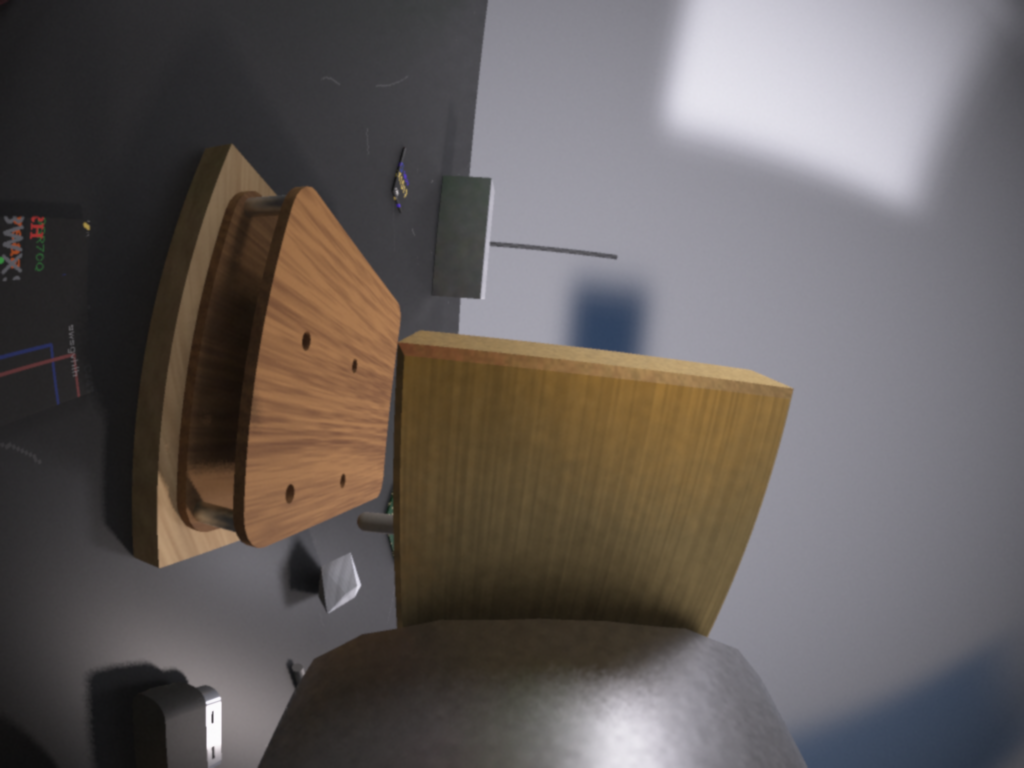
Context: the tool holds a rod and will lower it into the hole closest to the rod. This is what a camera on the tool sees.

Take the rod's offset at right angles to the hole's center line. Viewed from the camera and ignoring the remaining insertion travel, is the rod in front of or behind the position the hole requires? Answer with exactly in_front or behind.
behind
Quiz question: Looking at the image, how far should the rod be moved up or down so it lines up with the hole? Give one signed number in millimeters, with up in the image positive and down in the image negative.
+4 mm
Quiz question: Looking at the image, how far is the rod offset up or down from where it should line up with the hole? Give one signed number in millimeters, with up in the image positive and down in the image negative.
-4 mm
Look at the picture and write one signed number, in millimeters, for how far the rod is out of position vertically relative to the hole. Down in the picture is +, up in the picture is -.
+4 mm
